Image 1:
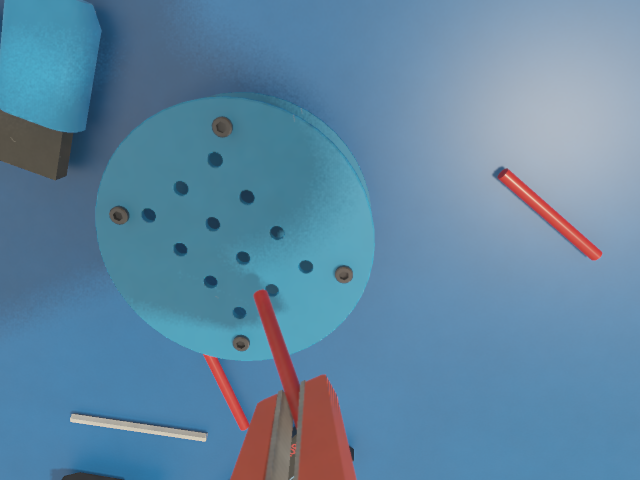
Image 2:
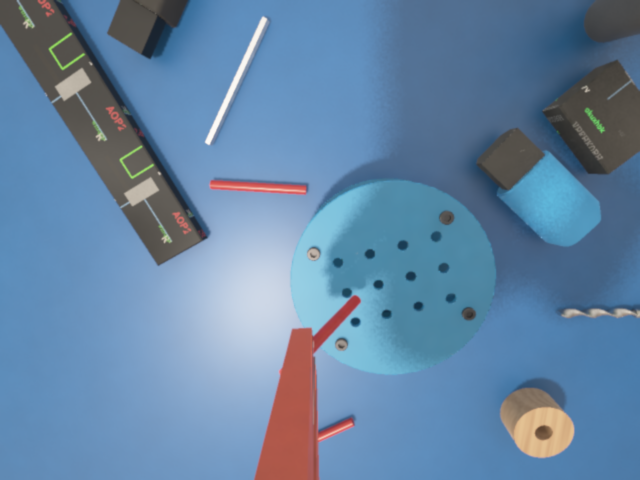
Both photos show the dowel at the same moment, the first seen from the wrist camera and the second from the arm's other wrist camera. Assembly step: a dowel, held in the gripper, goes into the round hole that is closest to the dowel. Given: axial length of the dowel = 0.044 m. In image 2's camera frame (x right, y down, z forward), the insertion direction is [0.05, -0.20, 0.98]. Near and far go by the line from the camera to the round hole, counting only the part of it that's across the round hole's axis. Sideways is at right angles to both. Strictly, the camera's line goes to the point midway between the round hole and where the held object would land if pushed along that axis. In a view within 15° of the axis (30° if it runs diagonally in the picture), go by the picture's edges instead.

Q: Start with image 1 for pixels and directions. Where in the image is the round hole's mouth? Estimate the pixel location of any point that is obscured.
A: (271, 290)
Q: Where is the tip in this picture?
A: (260, 294)
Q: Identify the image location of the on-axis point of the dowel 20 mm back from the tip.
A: (280, 352)
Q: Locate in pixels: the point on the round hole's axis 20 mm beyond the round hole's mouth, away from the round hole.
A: (259, 325)
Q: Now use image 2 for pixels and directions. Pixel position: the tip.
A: (356, 299)
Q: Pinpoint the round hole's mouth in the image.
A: (347, 293)
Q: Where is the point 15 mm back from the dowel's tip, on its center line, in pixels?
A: (335, 321)
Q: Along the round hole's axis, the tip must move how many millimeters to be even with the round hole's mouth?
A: 8 mm
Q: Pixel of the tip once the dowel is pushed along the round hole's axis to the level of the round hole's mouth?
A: (355, 291)
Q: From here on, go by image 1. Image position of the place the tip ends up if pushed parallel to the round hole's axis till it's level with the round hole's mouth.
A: (265, 281)
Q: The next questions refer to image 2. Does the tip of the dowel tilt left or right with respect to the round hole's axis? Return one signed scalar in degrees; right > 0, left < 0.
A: 33
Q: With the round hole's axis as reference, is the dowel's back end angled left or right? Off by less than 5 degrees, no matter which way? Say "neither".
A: left
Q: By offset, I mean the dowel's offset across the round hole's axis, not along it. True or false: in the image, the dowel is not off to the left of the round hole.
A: True
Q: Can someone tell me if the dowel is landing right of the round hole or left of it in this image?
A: It's landing right of it.
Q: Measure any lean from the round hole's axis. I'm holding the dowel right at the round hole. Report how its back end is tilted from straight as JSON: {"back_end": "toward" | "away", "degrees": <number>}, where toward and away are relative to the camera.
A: {"back_end": "away", "degrees": 12}
